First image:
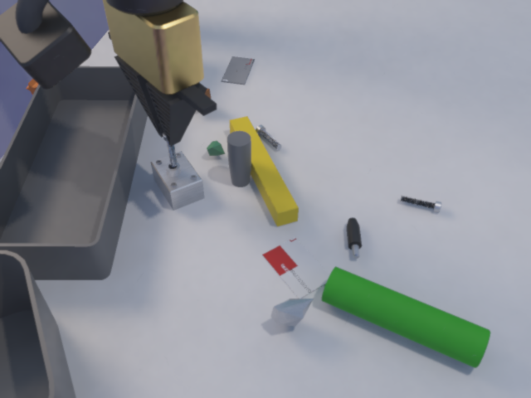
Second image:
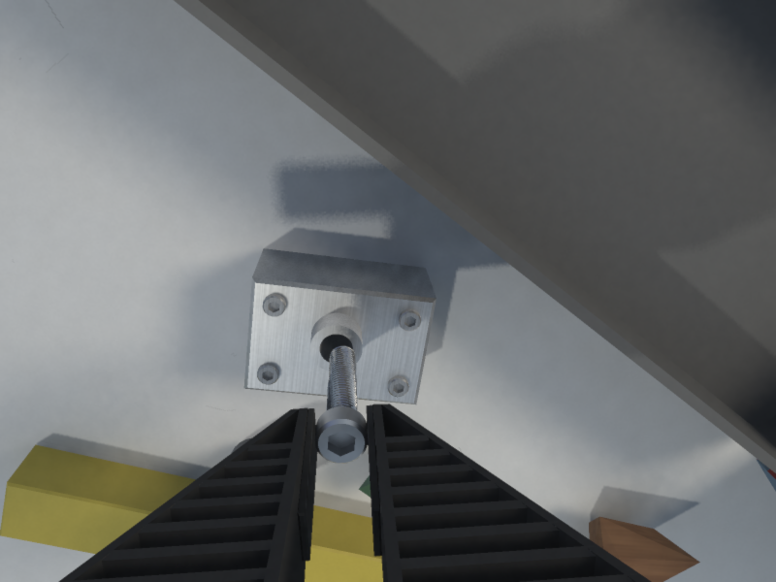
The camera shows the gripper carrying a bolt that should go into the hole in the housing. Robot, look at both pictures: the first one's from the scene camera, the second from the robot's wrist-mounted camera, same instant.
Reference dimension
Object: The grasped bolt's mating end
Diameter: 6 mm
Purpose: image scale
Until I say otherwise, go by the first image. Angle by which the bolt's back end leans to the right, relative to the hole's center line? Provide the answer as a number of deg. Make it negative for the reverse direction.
0
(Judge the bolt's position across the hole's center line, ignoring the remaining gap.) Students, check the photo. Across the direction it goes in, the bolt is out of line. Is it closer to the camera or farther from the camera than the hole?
Farther
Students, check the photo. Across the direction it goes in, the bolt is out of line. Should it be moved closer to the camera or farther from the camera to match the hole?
Closer
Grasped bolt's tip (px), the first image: (173, 164)
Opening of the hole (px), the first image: (172, 166)
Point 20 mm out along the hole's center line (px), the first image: (169, 147)
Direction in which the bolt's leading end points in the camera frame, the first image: [0.00, 0.68, 0.73]
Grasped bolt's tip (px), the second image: (342, 357)
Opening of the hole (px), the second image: (336, 349)
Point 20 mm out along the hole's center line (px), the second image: (334, 396)
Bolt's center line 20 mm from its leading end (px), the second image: (342, 404)
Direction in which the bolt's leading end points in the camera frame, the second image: [-0.06, -0.36, 0.93]
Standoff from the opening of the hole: 0 mm
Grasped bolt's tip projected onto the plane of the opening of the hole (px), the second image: (342, 356)
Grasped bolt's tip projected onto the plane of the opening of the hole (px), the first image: (173, 164)
